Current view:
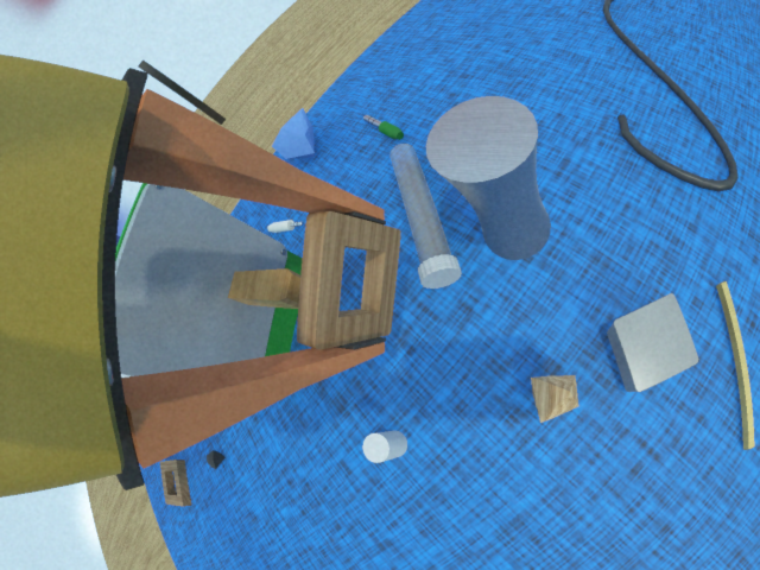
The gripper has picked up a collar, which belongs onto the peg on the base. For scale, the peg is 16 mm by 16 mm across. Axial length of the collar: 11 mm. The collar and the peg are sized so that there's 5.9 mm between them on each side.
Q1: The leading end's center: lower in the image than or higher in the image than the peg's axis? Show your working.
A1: Leading end at [344, 279], peg at [297, 289]
Gap along the axis ≈ 28.3 mm
Pushed straight on, it lands at [299, 280]
Its miss has a component of 9.5 px toward the top of the picture
Scale that way ≈ 2.04 px/mm
Offset = 9.5 / 2.04 = 4.7 mm
Final answer: higher
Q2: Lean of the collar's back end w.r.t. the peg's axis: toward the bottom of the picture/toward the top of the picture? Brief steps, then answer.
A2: Leading end at [344, 279]
10 mm back along its center line: [362, 282]
If it were straight, that would be at [362, 279]
The difference has a component of 2.8 px toward the bottom of the picture
At about 2.39 px/mm, that's 2.8 / 2.39 = 1.2 mm
Its back end leans asin(1.2 / 10) = 7° that way, so its leading end points toward the top of the picture
Final answer: down
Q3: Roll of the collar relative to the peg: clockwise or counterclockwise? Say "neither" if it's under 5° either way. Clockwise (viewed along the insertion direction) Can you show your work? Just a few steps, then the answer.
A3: Across its leading end, its midline runs from [339, 336] to [350, 221]
Matched to the peg, that would run from [327, 335] to [360, 226]
So it's rolled about 18° counterclockwise
Final answer: counterclockwise
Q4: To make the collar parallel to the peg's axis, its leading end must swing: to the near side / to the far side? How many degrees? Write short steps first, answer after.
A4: Leading end at [344, 279]
10 mm back along its center line: [362, 282]
If it were straight, that would be at [362, 279]
The difference has a component of 0.5 px to the near side
At about 1.39 px/mm, that's 0.5 / 1.39 = 0.4 mm
Its back end leans asin(0.4 / 10) = 2° that way, so its leading end points to the far side
Final answer: 2° to the near side
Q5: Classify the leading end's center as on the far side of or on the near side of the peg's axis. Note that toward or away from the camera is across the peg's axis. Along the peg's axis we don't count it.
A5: far side
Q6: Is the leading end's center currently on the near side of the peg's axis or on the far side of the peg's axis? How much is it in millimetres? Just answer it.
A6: 1.4 mm to the far side
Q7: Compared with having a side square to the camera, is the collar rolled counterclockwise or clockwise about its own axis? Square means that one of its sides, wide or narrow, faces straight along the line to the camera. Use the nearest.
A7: counterclockwise
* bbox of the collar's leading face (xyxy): [295, 211, 382, 343]
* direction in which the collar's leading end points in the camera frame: [-0.82, -0.12, 0.57]
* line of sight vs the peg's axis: 43°
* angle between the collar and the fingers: 88°
